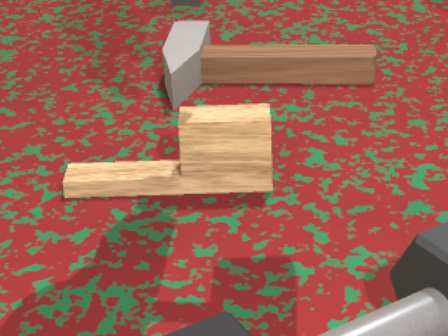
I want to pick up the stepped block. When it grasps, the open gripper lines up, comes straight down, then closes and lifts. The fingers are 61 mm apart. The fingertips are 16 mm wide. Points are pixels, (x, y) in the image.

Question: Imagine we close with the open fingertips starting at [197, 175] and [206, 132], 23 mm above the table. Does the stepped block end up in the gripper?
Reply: Yes
